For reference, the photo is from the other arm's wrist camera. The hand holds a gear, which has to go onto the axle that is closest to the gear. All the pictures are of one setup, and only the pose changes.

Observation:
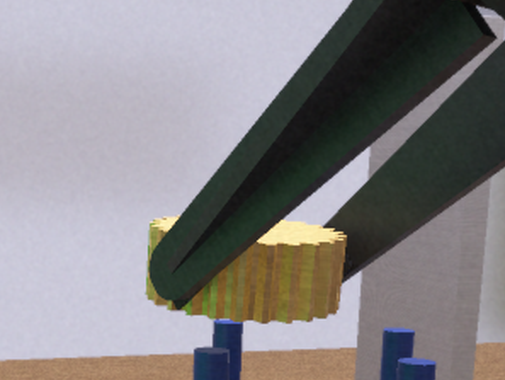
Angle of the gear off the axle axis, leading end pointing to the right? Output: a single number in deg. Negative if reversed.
-2
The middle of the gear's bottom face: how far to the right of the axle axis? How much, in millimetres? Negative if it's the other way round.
7.7
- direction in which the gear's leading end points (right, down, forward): [-0.05, 0.96, 0.27]

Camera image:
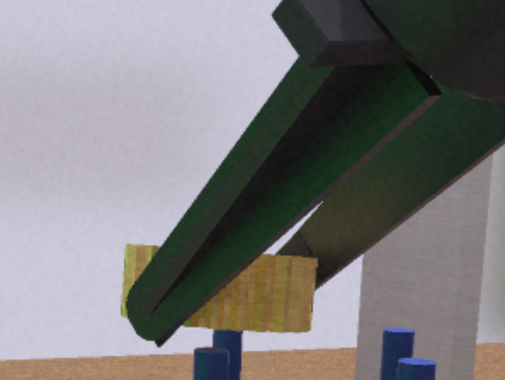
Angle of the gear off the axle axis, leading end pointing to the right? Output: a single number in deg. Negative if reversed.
-3
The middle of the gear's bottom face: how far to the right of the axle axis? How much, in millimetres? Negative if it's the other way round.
0.6
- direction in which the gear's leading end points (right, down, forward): [-0.08, 0.99, 0.10]

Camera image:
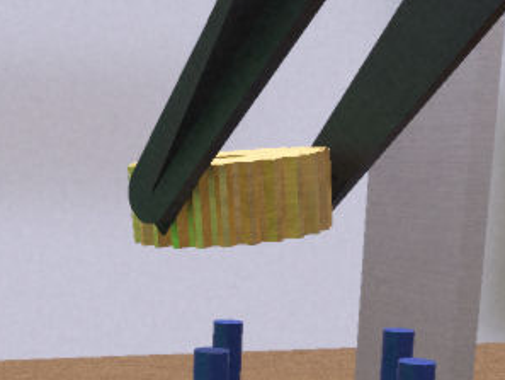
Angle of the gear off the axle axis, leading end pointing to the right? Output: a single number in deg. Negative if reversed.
6
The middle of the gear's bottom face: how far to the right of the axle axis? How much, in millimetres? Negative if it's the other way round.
4.3
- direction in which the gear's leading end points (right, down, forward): [0.09, 0.96, 0.25]
